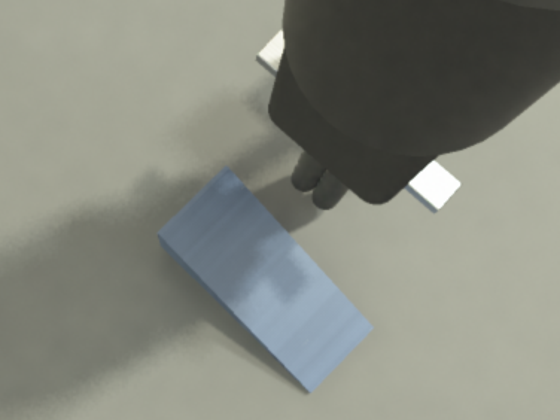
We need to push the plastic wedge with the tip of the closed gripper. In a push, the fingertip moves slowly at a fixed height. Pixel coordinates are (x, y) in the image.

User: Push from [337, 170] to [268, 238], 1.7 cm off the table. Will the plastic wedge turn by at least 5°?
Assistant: No.
